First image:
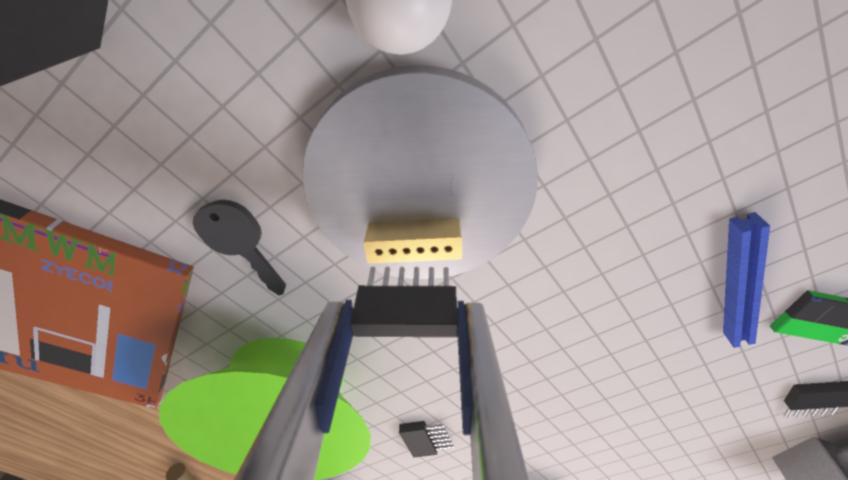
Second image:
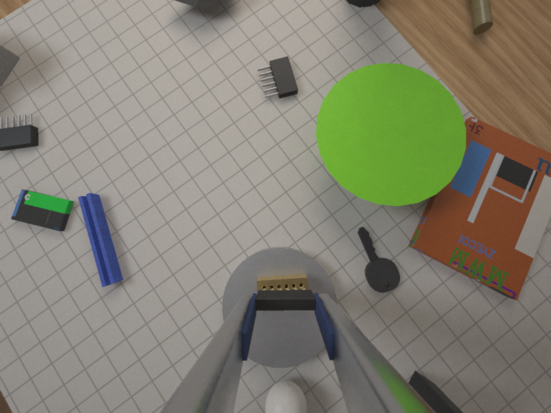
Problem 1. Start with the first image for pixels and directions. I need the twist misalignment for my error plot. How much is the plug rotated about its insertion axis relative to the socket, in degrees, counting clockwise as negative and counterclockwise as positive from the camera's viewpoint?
-3.3°
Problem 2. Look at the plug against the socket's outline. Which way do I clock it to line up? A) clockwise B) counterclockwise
B
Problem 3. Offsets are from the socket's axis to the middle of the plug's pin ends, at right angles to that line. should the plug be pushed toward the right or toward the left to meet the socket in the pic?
toward the right
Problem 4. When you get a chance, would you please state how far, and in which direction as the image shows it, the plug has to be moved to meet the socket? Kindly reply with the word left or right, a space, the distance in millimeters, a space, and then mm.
right 0.9 mm
